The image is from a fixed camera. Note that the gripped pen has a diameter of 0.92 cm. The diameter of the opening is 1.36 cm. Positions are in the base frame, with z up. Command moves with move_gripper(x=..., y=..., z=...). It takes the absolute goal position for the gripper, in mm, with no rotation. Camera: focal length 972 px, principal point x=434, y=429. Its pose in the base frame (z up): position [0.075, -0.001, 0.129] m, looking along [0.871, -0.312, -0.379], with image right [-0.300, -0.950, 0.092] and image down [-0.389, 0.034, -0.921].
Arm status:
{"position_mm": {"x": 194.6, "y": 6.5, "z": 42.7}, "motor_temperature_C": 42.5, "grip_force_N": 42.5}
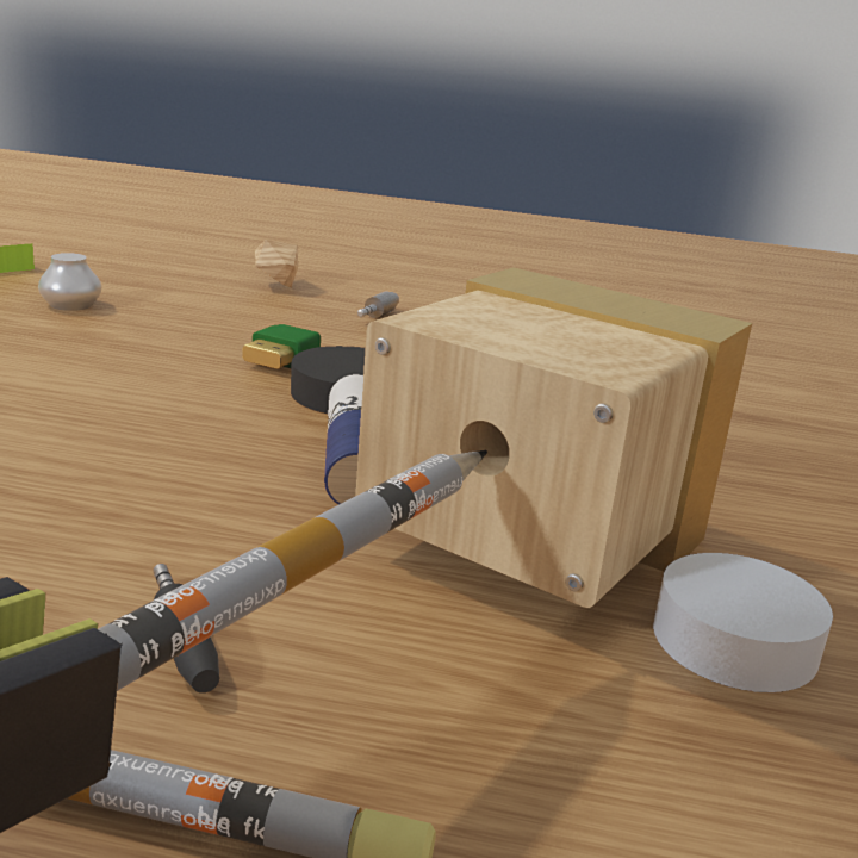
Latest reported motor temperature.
42.5 C

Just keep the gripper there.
move_gripper(x=194.6, y=6.5, z=42.7)

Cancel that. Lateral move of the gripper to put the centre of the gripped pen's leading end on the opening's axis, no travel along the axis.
move_gripper(x=195.7, y=7.4, z=42.6)
